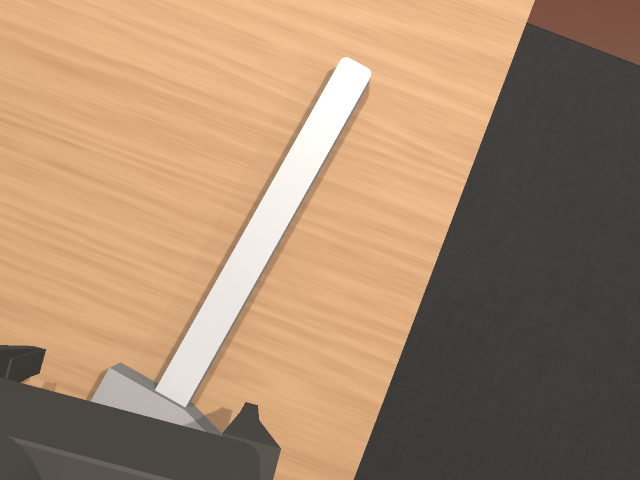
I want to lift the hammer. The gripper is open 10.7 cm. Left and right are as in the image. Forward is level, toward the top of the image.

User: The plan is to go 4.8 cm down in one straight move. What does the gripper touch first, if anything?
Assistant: The table
